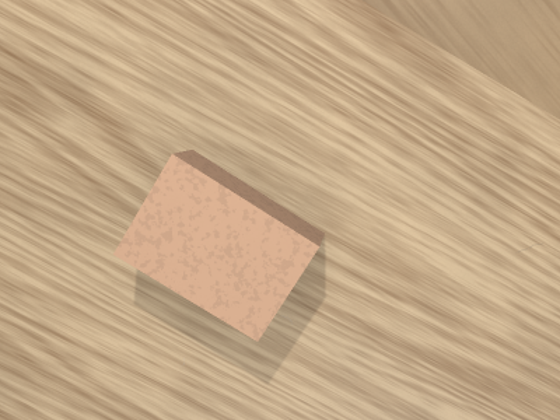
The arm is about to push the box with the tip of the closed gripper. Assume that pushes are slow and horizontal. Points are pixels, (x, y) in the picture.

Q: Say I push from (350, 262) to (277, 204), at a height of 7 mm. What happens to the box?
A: It slides, and turns counterclockwise by about 40° (seen from above).

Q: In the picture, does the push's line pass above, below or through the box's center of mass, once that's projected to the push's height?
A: Above it

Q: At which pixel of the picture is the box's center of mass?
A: (224, 243)
